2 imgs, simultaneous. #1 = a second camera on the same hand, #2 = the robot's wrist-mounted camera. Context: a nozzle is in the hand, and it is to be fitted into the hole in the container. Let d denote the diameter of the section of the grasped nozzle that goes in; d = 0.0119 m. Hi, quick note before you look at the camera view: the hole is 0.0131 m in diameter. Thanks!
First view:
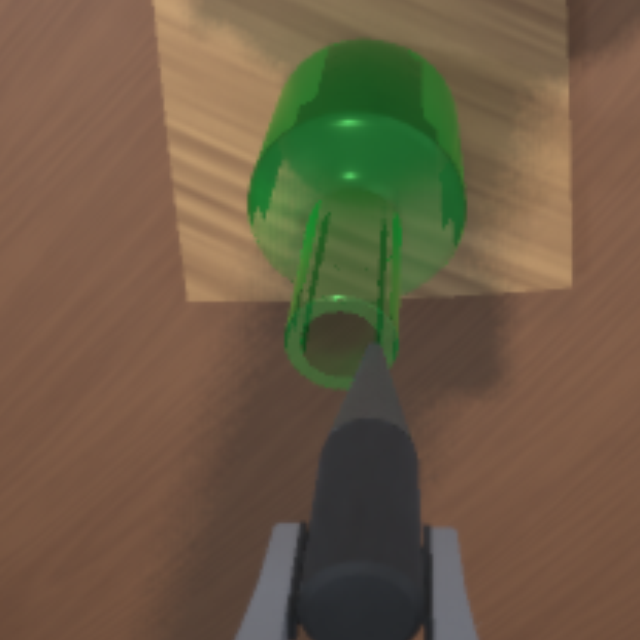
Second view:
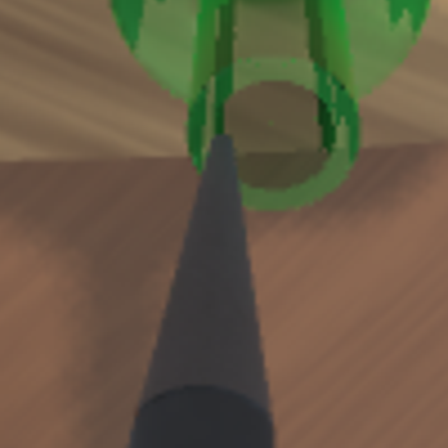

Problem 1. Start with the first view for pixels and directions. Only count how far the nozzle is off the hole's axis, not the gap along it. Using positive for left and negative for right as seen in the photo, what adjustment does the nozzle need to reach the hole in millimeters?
+5.4 mm
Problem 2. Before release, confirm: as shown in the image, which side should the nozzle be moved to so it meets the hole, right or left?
Left
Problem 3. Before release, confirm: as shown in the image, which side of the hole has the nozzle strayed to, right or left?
Right
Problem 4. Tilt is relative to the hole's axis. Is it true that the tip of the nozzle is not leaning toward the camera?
Yes
